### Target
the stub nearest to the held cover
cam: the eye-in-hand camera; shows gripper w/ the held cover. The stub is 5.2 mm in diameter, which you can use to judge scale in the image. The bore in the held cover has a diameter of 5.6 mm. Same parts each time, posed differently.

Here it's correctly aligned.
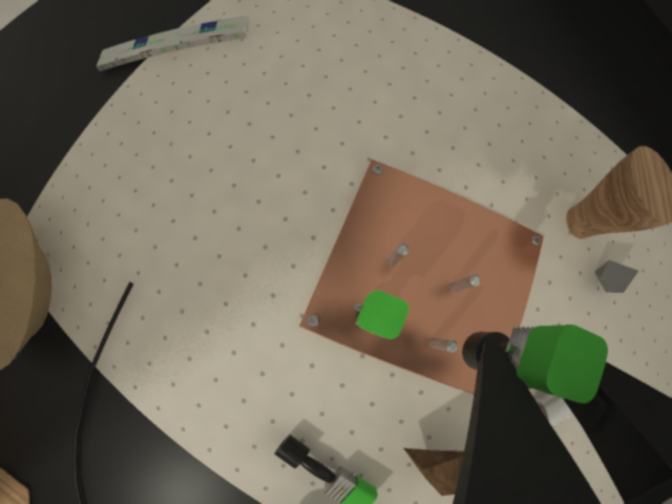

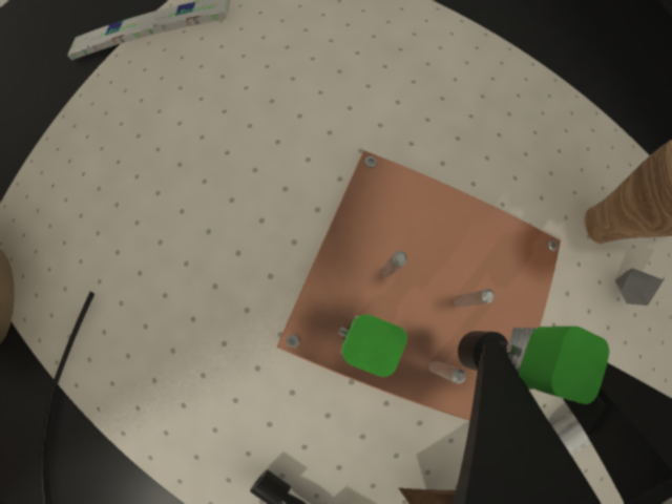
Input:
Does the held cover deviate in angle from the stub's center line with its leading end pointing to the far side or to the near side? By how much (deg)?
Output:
2.4° to the near side
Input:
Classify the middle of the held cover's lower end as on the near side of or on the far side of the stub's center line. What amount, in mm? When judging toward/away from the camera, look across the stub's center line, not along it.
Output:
1.3 mm to the far side
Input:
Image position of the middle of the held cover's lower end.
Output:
(474, 350)
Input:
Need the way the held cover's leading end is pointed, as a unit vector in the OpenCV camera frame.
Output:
[-0.05, 0.19, 0.98]

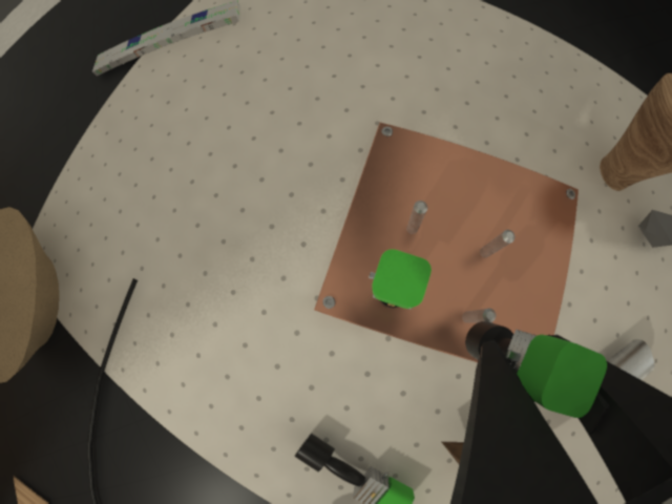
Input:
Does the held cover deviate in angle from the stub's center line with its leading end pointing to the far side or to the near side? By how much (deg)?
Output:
5.2° to the near side
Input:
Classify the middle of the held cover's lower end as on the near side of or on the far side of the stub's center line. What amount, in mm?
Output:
2.9 mm to the near side
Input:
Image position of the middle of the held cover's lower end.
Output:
(482, 340)
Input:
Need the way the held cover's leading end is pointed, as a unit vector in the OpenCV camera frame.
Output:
[0.03, 0.07, 1.00]
